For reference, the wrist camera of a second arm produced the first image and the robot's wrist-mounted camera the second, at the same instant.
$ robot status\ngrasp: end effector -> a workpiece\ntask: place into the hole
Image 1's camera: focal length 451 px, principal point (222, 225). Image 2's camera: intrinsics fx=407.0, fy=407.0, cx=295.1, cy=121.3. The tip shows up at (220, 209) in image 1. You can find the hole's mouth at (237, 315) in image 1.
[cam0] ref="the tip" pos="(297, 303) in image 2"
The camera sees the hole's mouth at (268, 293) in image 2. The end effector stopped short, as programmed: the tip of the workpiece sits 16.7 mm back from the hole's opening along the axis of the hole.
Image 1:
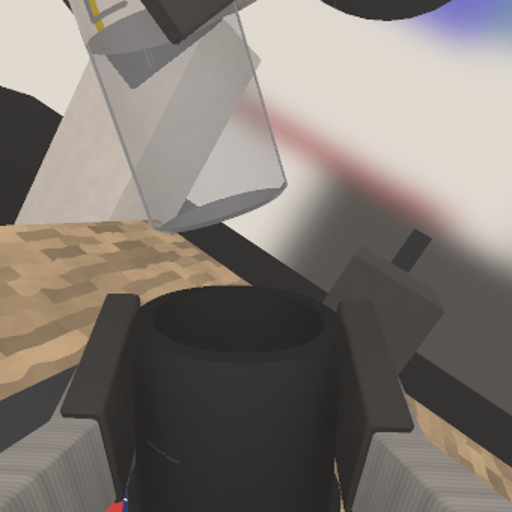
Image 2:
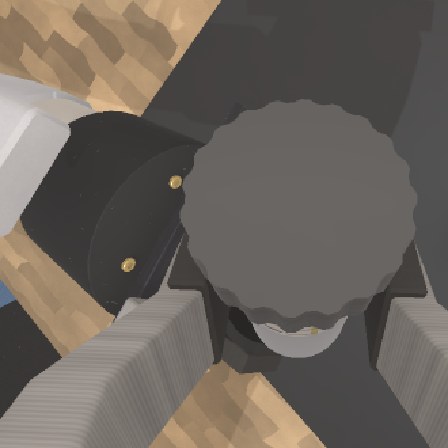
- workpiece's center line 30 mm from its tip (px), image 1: (167, 45)
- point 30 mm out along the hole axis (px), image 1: (241, 134)
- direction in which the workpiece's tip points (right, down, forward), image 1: [0.30, 0.93, 0.20]
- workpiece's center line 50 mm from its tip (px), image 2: (298, 235)
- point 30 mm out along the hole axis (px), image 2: (249, 303)
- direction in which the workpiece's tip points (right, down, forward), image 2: [0.00, 0.59, 0.80]
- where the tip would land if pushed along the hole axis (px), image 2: (302, 297)
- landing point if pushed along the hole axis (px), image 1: (219, 295)

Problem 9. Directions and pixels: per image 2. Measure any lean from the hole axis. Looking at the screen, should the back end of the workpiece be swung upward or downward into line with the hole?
downward

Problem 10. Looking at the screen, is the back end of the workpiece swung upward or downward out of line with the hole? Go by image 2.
upward

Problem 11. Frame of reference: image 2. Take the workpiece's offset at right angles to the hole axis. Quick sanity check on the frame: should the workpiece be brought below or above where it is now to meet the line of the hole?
Above

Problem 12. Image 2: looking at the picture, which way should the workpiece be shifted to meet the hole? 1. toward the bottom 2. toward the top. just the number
2

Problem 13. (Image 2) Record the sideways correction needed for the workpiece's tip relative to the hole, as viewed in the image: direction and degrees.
Right, 5°

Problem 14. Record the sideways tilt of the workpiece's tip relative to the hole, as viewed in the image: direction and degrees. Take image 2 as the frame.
Left, 5°

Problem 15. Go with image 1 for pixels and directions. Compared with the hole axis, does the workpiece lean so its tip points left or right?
right

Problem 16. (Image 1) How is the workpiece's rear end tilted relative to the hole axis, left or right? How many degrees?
left, 19°

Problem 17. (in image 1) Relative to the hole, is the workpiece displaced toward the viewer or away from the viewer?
Away from the viewer

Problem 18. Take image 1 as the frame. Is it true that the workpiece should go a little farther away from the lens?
No
